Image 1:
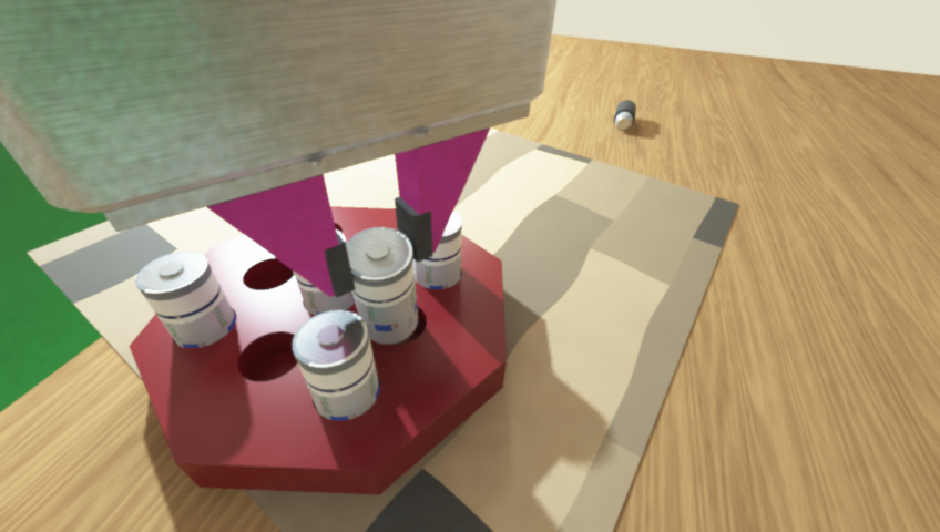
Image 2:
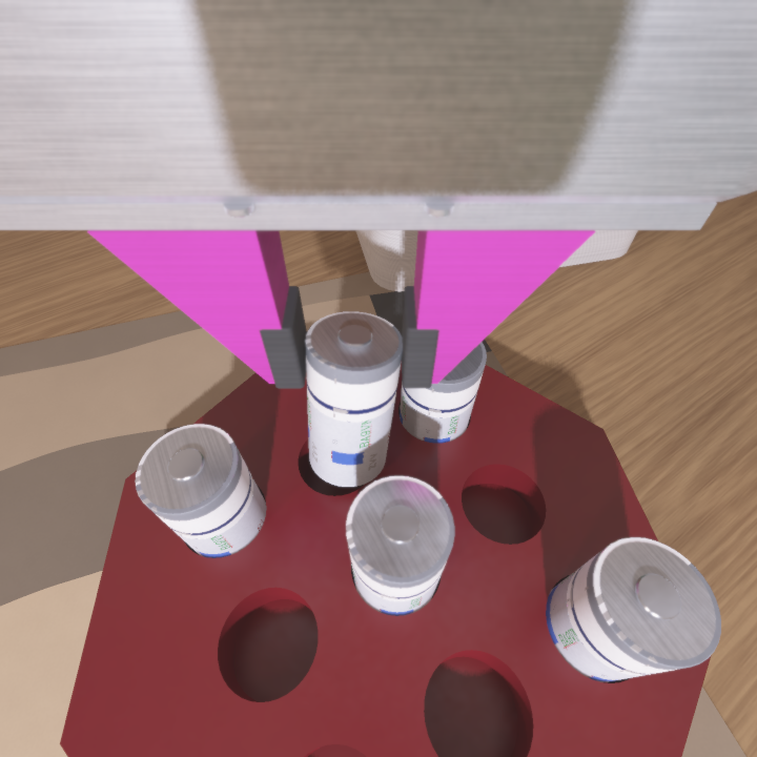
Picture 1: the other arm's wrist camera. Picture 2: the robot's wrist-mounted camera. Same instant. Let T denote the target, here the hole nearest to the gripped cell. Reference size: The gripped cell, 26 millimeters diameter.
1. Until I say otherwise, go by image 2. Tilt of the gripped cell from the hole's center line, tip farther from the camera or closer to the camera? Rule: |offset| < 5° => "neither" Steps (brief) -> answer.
Tip at (347, 455)
50 mm back along its center line: (355, 338)
If it were straight, that would be at (336, 360)
The difference has a component of 22.1 px farther from the camera
At about 2.91 px/mm, that's 22.1 / 2.91 = 7.6 mm
Its tail end leans asin(7.6 / 50) = 9° that way, so its tip points closer to the camera
Answer: Closer
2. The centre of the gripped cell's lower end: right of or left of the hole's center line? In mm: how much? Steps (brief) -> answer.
Tip at (347, 455), hole at (337, 458)
Gap along the axis ≈ 4.0 mm
Pushed straight in, it lands at (348, 460)
Its miss has a component of 10.8 px right
Scale that way ≈ 2.89 px/mm
Offset = 10.8 / 2.89 = 3.7 mm
Answer: 3.7 mm right
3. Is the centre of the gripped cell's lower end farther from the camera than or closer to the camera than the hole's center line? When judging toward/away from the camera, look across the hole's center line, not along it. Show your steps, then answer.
Image 2: tip at (347, 455), hole at (337, 458)
Image 1: tip at (390, 319), hole at (398, 322)
Let g be the gap along the axis, d the offset away from image 2's camera, and s the offset to the right in image 2
s ≈ 3.7 mm
In image 2 it looks 0.6 mm out along the axis: 0.47 g + 0.88 d - 0.02 s = 0.6
In image 1 it looks 1.9 mm out along the axis: 0.67 g - 0.62 d - 0.42 s = 1.9
Solving: g = 3.9 mm, d = -1.3 mm
Answer: Closer
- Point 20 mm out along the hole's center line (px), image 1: (395, 293)
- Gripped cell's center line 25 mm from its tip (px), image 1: (384, 289)
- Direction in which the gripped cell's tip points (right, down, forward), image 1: [-0.06, 0.62, 0.78]
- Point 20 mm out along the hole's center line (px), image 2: (332, 429)
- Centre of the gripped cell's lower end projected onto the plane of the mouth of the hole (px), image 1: (390, 325)
